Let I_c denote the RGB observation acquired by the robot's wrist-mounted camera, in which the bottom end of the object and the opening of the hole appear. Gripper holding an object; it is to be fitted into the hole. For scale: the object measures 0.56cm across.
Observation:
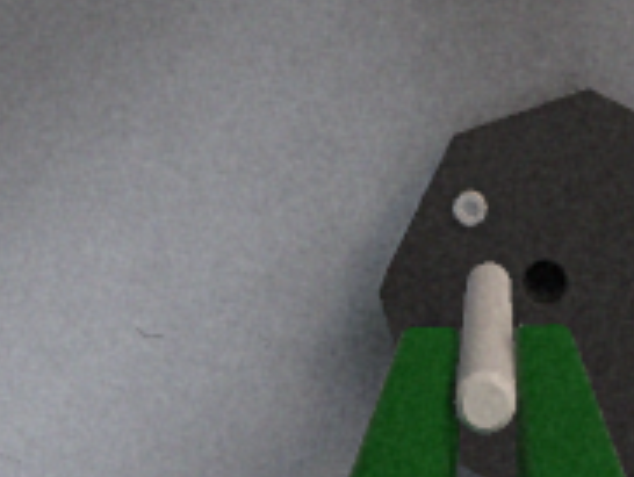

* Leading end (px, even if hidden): [488, 283]
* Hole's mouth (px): [544, 283]
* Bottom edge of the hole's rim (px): [544, 306]
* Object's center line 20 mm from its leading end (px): [487, 330]
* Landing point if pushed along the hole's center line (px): [489, 266]
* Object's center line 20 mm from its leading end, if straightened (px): [487, 330]

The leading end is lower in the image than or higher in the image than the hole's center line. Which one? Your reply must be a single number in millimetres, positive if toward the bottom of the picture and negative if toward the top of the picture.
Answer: -2.3

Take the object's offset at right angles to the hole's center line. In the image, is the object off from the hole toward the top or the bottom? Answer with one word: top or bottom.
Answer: top

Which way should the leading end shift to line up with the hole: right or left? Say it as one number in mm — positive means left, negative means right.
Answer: -7.6

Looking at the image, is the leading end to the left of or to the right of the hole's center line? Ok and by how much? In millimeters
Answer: 7.6 mm left
